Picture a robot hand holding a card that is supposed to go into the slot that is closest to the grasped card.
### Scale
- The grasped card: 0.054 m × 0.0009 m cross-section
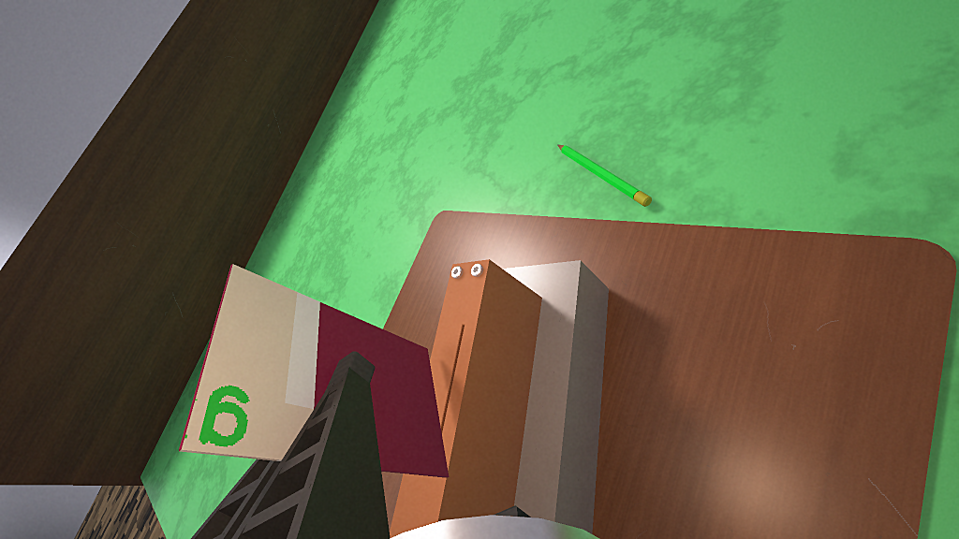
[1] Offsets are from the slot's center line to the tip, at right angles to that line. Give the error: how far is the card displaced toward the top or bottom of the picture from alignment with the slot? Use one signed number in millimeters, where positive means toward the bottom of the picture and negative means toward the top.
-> +8.9 mm

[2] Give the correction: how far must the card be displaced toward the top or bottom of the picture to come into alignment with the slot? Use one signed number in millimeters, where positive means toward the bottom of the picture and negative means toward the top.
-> -8.9 mm

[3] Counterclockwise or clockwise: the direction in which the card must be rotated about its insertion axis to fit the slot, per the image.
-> clockwise

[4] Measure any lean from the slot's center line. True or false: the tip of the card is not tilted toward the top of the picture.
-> True

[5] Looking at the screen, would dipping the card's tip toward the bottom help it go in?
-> No

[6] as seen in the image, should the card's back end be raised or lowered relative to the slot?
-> it should be lowered.

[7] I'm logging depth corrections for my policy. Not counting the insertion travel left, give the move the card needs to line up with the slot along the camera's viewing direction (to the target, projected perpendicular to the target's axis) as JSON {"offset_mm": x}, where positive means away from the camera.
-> {"offset_mm": 1.2}

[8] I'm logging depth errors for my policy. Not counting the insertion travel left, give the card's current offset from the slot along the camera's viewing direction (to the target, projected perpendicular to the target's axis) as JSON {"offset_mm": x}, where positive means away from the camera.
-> {"offset_mm": -1.2}
